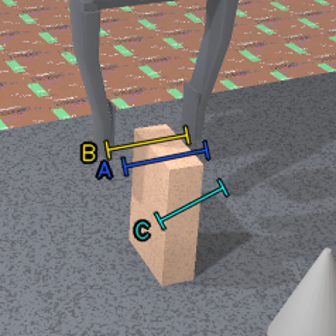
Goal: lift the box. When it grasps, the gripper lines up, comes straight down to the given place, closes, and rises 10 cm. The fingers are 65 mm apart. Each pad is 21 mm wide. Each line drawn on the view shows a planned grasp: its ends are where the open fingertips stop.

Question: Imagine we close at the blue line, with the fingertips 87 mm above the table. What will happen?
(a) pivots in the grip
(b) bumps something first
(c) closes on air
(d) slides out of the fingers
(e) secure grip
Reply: e
